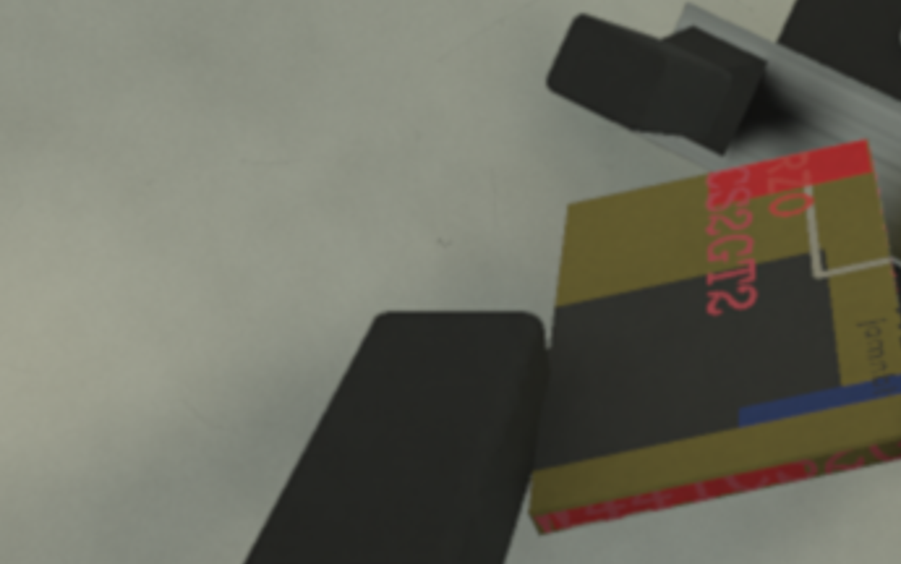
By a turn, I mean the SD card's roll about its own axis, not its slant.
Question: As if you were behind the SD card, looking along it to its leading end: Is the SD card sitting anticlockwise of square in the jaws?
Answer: yes

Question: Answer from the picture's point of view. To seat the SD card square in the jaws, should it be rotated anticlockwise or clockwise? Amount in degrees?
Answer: clockwise, 11 degrees

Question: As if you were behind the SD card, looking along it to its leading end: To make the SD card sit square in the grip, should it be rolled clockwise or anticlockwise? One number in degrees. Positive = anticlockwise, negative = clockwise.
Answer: -11

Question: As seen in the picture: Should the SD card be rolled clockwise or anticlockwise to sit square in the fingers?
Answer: clockwise
